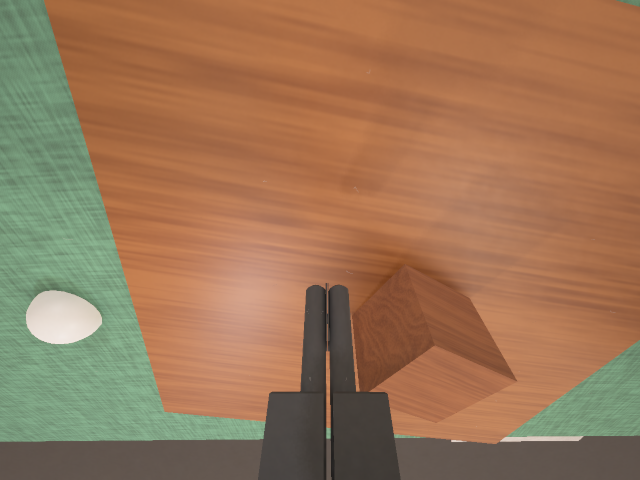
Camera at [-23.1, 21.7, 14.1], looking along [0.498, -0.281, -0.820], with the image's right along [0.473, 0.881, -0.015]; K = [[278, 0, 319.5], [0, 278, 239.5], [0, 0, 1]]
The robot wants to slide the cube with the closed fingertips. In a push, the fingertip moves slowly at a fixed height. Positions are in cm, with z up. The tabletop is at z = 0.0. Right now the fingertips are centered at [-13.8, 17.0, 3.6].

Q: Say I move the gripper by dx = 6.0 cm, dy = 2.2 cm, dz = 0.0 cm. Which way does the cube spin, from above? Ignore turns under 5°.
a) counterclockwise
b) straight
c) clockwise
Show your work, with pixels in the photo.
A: The push goes from [327, 288] to [404, 339].
In the photo, it goes mostly right.
The center of mass is at [420, 343]. Projected to the push's height, it's at [423, 351].
The push's line passes through the center of mass.
Pushing right, through the center of mass, slides it with almost no turn.
Answer: b
